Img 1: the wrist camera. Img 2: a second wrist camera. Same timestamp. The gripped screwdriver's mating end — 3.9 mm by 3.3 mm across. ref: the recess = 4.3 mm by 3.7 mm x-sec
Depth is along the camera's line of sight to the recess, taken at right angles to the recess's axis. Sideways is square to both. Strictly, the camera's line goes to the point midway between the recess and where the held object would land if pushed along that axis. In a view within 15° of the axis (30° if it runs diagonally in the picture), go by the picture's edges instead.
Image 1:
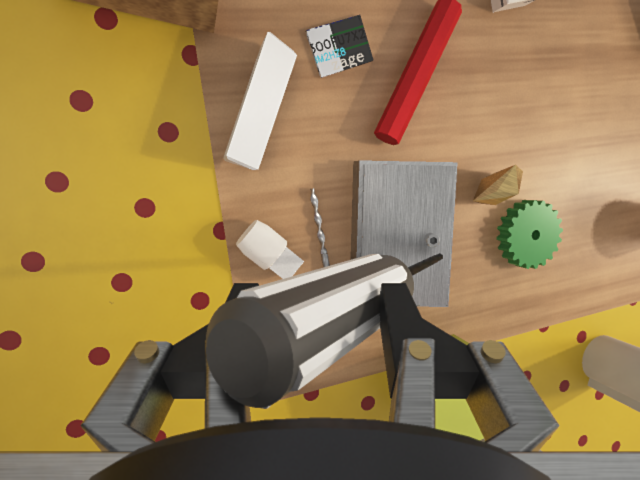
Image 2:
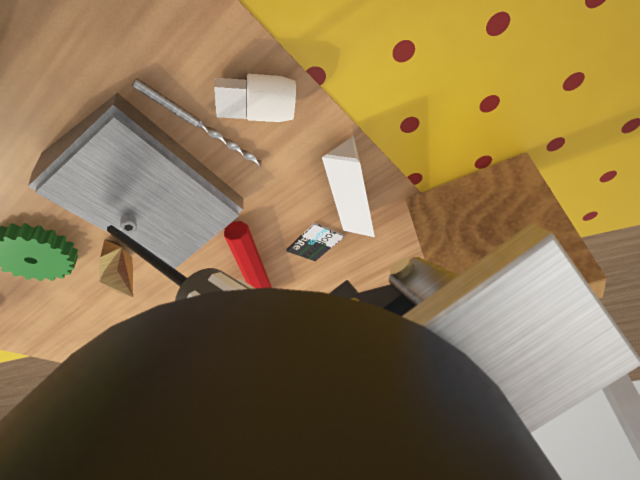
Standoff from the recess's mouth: 5 mm
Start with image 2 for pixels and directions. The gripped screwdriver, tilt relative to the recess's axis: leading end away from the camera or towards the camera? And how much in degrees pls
Away, 22 degrees
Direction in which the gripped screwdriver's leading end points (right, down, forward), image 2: [-0.70, -0.28, 0.66]
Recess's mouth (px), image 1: (433, 240)
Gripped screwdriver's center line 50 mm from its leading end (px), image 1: (412, 270)
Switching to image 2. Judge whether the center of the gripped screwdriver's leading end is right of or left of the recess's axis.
Left
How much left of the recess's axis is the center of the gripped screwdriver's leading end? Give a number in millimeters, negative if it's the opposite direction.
7
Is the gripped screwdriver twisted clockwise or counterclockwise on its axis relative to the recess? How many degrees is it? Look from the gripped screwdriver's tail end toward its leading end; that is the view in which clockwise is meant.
Unclear from this view: probably between 22 degrees clockwise and 10 degrees counterclockwise. I'd look again from closer, or from another side.
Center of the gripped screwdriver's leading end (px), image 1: (439, 256)
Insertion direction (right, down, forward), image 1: [0.00, -0.13, 0.99]
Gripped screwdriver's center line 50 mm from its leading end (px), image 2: (158, 263)
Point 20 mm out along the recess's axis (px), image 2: (129, 255)
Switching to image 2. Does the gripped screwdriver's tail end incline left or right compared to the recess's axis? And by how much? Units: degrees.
Right, 19 degrees
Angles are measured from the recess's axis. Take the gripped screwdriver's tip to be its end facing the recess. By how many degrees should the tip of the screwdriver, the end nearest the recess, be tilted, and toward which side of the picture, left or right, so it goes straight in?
19° to the right
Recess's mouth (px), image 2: (128, 227)
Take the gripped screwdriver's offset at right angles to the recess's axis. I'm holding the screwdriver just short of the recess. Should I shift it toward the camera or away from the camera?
I should shift it away from the camera.
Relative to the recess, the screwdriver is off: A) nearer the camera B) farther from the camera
A
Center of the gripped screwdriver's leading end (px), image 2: (110, 228)
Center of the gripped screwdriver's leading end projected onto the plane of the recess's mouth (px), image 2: (110, 222)
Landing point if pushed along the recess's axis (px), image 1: (437, 255)
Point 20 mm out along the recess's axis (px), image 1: (445, 246)
